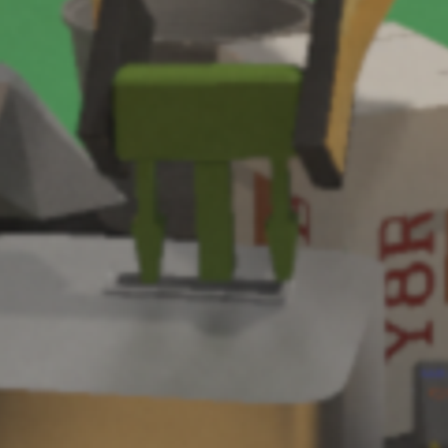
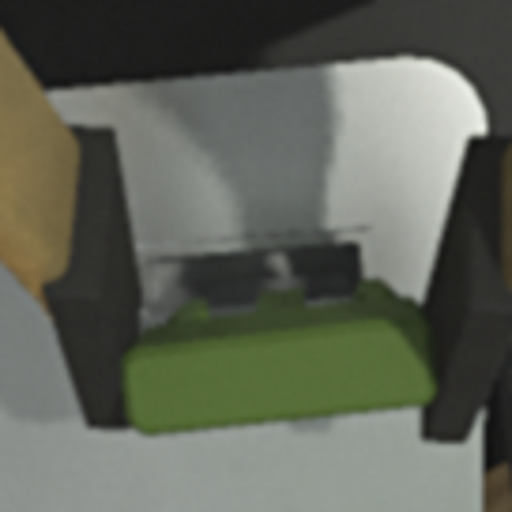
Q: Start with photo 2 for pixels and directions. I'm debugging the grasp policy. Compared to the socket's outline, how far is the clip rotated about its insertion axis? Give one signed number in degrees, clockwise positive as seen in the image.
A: -3°
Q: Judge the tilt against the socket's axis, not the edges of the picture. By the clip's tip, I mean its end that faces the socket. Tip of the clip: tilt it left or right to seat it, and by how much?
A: Left by 3°
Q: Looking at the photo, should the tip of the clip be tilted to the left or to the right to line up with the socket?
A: To the left.
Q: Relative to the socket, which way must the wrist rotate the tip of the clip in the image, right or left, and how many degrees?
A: Left, 3 degrees
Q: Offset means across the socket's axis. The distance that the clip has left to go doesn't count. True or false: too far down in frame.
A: True
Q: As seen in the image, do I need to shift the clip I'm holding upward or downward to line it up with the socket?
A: upward
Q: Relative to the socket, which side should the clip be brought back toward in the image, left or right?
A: Left
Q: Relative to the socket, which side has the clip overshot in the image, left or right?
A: Right
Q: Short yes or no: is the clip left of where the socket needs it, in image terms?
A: No
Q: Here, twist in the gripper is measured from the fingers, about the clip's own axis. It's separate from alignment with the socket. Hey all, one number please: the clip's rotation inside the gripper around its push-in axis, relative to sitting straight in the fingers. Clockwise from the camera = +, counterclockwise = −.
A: -9°
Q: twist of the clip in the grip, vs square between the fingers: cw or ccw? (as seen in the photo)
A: ccw
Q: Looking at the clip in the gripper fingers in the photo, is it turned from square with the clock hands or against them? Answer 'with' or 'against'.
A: against
